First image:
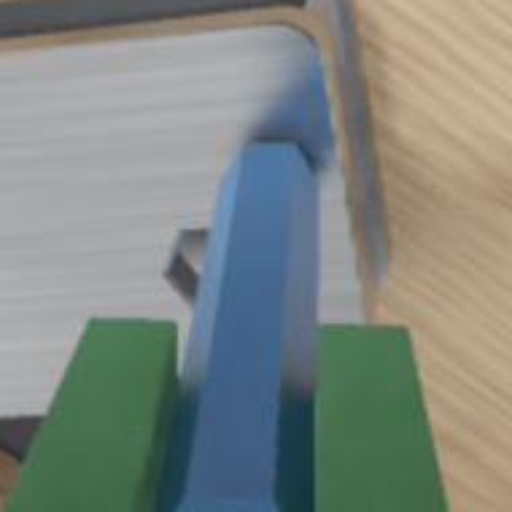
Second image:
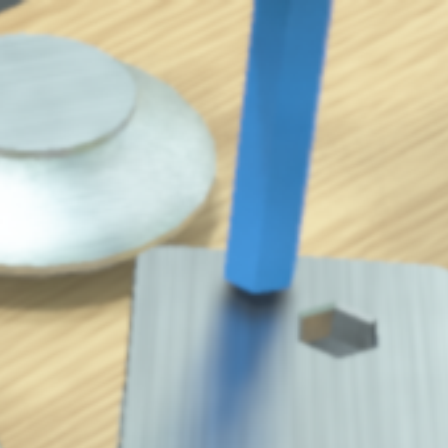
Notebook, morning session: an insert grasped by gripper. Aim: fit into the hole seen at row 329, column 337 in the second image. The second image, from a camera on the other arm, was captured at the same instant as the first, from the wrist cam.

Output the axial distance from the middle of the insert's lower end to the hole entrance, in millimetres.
2.7 mm
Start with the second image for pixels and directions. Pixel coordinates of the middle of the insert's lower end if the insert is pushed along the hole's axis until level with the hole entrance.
(257, 284)
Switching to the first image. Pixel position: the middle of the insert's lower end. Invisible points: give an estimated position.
(269, 183)
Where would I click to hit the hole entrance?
(213, 270)
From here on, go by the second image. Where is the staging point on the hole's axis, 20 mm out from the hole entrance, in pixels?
(356, 243)
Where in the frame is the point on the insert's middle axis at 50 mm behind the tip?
(291, 20)
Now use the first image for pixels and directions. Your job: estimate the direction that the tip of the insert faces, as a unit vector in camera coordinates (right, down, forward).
[0.07, -0.30, 0.95]
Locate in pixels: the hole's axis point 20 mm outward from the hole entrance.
(186, 336)
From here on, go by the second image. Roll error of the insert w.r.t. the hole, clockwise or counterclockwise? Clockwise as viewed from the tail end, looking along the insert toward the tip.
Clockwise
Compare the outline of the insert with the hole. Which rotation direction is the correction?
Counterclockwise
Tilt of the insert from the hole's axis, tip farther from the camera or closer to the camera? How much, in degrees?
Closer, 7 degrees
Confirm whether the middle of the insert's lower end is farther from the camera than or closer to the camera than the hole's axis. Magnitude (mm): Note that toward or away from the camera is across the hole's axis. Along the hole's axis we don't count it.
Farther, 10.0 mm
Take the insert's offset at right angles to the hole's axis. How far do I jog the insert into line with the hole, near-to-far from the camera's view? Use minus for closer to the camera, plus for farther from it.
-10.0 mm
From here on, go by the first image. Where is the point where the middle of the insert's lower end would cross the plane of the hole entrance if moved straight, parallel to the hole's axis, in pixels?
(271, 176)
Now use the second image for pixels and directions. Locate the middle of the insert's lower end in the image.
(259, 273)
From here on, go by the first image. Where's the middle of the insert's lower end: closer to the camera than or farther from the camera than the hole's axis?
Closer
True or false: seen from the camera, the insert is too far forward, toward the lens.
True
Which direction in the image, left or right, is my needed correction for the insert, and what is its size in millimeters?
Left, 3.0 mm
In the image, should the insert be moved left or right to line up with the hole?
Left
